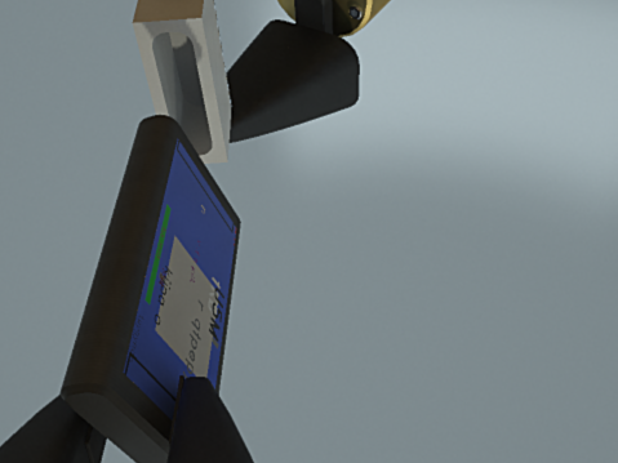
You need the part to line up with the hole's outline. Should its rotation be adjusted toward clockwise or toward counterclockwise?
It should be adjusted toward clockwise.
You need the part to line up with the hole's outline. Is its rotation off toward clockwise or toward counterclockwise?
It's off toward counterclockwise.
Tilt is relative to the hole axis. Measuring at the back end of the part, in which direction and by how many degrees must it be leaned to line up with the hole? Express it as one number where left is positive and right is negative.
-4°
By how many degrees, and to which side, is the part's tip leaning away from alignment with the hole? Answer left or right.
4 degrees, right
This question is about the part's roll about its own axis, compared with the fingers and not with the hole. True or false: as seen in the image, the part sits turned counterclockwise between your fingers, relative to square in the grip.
True
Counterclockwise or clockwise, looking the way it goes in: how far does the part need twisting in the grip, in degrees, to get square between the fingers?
clockwise, 20 degrees
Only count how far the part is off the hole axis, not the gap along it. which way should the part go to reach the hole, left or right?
left
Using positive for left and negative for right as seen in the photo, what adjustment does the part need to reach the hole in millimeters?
+4.5 mm
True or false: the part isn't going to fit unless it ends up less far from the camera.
False
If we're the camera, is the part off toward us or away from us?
toward us
